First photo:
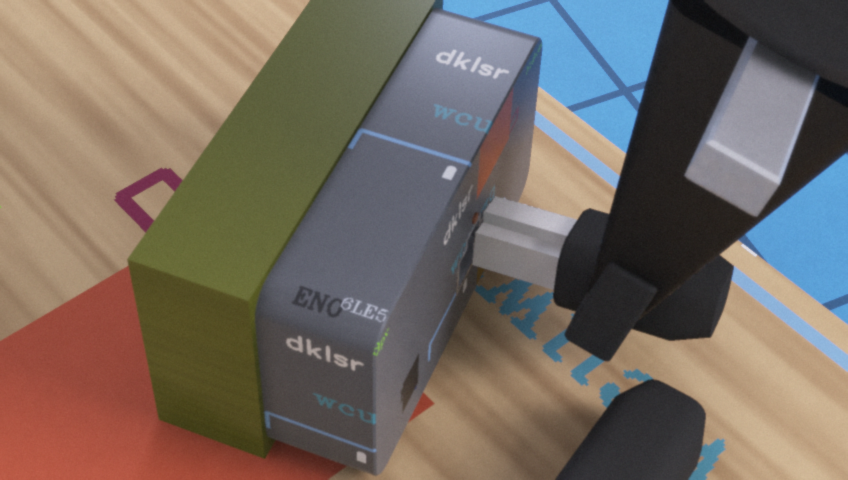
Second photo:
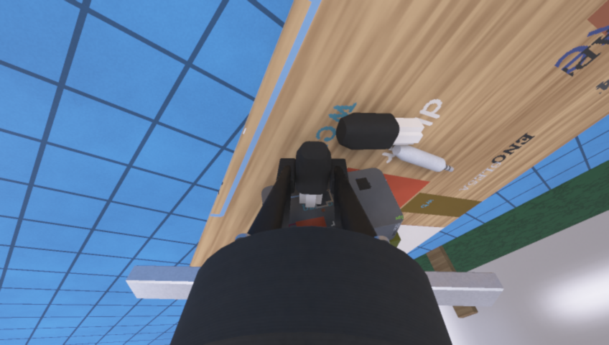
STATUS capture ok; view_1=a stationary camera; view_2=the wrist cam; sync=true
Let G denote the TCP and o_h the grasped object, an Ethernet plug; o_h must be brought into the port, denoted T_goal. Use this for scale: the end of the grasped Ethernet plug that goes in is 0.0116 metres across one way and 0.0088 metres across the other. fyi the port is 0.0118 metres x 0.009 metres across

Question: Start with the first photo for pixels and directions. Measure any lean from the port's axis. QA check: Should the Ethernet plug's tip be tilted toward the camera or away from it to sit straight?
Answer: The tip should be tilted 4° toward the camera.
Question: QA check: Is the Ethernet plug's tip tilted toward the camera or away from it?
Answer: The tip is tilted 4° away from the camera.
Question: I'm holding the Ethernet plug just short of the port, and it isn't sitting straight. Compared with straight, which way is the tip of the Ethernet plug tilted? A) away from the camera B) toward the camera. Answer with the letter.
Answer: A
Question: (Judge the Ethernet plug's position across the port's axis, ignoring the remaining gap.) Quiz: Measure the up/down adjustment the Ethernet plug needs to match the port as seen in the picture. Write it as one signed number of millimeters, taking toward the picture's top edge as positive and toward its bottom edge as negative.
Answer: -4.0 mm
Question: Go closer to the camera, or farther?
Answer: Closer.
